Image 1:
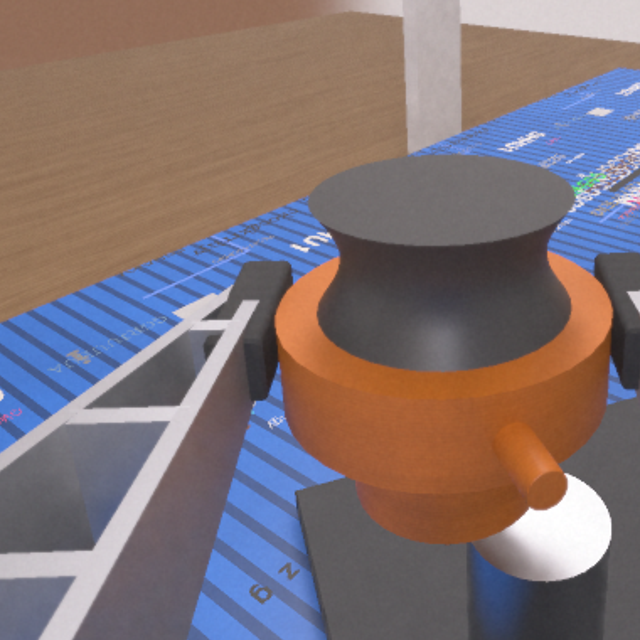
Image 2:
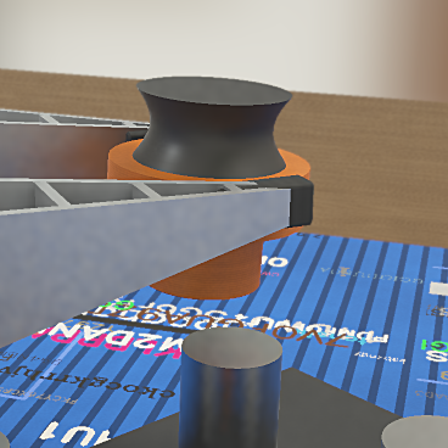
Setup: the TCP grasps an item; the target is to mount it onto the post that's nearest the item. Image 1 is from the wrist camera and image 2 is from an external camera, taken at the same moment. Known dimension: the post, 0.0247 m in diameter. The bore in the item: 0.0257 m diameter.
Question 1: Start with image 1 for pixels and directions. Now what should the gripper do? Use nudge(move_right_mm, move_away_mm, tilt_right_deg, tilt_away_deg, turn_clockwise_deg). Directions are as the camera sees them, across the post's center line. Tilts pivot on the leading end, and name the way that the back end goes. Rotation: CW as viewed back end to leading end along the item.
nudge(14.9, 3.3, 0, -2, 0)
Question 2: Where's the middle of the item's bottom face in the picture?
(448,473)
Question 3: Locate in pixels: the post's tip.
(538,519)
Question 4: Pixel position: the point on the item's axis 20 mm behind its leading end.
(446,366)
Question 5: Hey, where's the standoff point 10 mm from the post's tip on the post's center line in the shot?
(539,472)
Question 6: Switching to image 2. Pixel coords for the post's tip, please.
(231,346)
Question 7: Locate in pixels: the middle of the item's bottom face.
(200,279)
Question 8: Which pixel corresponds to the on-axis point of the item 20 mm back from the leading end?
(205,203)
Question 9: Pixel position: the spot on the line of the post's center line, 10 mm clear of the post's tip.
(233,308)
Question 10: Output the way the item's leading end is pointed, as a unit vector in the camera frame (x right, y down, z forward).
[-0.06, 0.96, 0.28]
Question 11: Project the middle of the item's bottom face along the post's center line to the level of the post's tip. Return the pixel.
(198,324)
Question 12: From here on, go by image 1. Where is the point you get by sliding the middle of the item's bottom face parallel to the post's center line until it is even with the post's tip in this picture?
(449,532)
